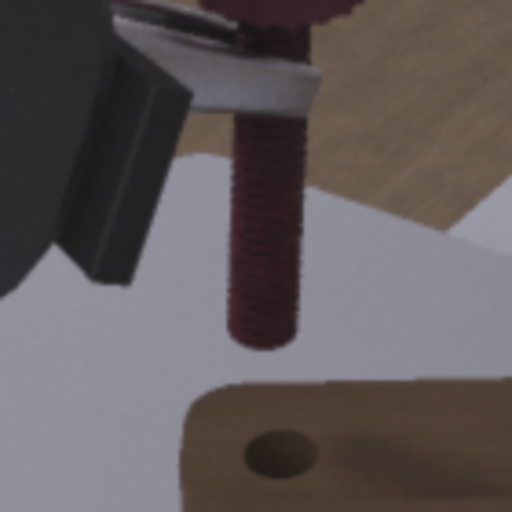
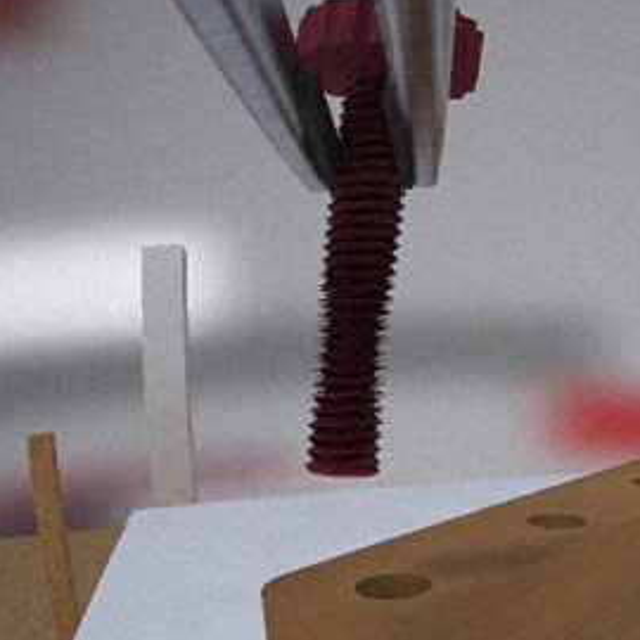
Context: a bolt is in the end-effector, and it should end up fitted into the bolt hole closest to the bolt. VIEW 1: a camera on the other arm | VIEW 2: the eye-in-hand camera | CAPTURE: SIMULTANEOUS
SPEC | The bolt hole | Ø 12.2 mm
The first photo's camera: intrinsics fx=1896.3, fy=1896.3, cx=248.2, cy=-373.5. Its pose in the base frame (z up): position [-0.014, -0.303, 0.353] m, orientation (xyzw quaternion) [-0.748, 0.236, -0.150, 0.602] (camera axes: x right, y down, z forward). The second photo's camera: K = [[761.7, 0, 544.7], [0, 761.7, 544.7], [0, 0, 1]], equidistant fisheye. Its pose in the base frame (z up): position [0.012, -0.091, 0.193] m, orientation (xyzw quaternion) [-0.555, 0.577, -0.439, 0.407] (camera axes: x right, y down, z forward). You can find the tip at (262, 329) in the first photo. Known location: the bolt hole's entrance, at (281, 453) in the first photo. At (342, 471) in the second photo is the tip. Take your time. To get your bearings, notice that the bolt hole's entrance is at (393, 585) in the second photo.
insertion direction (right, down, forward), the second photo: [-0.02, 0.96, 0.28]
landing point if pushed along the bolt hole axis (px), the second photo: (348, 580)
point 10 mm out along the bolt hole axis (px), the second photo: (390, 523)
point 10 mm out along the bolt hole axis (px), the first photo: (277, 399)
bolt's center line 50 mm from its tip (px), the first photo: (273, 54)
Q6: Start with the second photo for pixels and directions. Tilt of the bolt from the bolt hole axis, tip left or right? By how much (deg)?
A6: left, 6 degrees
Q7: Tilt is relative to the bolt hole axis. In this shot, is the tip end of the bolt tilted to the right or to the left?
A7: It's tilted to the left.
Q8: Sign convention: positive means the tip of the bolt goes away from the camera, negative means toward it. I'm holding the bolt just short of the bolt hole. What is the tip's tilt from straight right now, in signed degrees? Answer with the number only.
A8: -2
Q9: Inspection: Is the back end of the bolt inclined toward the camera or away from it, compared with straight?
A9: The back end is inclined 2° away from the camera.
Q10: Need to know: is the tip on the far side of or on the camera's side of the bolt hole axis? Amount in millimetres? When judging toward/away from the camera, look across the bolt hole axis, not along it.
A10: far side, 3.9 mm
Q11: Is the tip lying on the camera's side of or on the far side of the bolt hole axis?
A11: far side
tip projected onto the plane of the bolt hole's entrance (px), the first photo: (268, 423)
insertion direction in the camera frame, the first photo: [0.06, 0.97, 0.23]
